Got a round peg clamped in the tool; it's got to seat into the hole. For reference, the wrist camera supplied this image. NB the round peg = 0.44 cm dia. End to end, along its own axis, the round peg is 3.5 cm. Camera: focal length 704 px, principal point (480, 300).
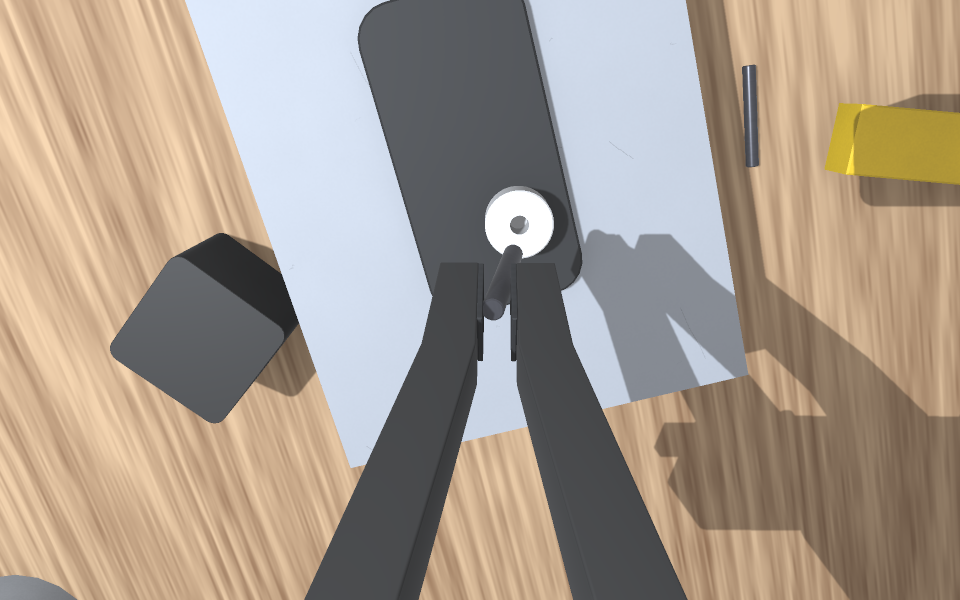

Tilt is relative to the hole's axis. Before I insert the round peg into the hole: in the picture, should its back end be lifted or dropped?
Lifted
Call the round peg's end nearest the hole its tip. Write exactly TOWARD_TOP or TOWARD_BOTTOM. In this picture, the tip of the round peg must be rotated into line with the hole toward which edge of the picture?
TOWARD_BOTTOM
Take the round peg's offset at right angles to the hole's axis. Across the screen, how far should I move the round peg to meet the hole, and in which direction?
3.0 mm to the right
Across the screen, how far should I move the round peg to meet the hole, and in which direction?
3.0 mm to the right
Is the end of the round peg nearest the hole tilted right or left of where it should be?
right
